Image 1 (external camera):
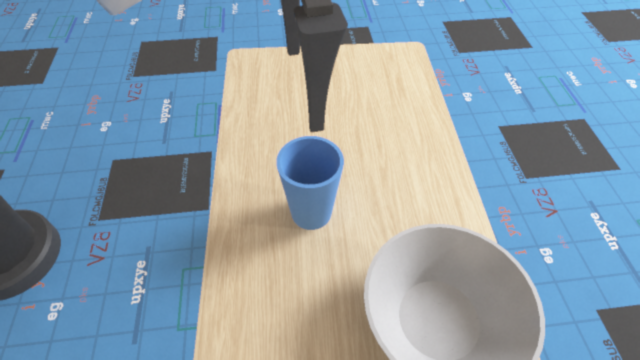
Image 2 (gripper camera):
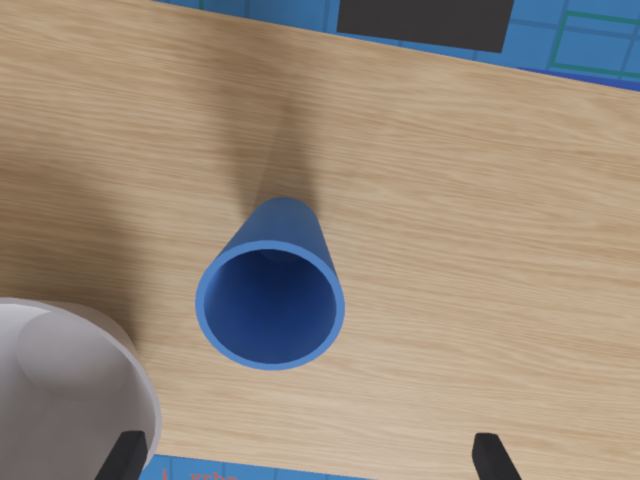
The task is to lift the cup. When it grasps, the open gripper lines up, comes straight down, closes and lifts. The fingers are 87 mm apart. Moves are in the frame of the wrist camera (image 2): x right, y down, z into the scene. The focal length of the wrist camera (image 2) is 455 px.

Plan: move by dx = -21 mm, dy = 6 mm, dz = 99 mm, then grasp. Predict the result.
The fingers miss it, and close on air.

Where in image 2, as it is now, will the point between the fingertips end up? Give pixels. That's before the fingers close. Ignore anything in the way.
(271, 365)

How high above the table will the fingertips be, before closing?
66 mm
